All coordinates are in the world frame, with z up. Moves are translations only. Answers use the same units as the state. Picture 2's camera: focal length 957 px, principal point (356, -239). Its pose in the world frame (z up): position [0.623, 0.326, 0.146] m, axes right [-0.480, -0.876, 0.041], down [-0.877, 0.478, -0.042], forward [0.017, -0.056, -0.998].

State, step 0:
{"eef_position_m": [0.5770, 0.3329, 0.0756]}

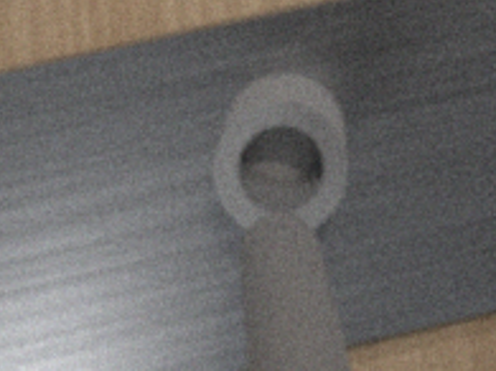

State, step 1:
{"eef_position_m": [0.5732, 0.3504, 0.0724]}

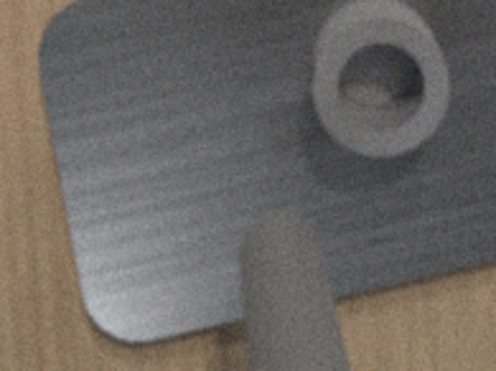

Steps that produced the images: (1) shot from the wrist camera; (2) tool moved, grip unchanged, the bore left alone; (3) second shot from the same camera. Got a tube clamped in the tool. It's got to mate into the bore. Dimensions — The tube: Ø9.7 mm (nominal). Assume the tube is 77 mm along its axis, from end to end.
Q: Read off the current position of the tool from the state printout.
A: [0.5732, 0.3504, 0.0724]
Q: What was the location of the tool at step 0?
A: [0.5770, 0.3329, 0.0756]
